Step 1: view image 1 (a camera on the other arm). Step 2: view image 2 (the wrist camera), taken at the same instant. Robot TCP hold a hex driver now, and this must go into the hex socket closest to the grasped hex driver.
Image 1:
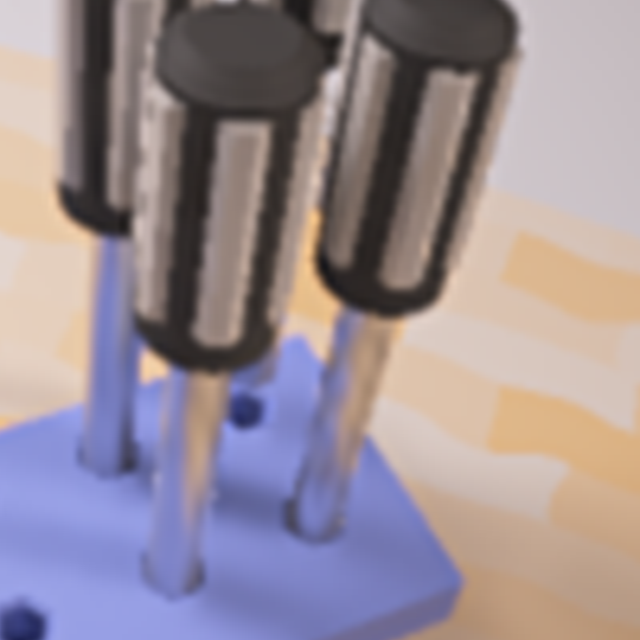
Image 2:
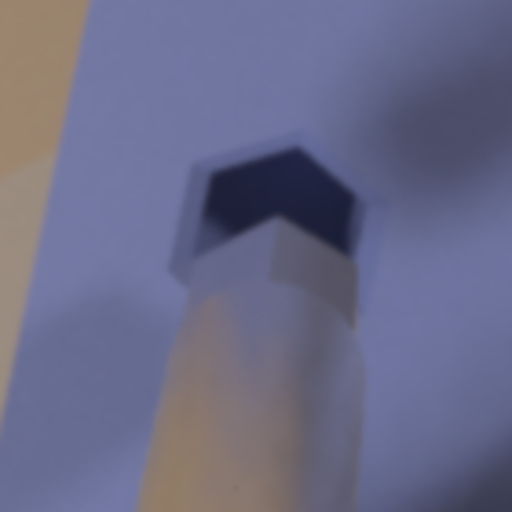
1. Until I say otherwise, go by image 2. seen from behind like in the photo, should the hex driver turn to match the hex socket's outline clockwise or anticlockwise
clockwise

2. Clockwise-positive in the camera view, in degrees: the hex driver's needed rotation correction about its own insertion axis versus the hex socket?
11°

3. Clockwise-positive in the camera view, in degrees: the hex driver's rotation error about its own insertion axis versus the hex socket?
-11°
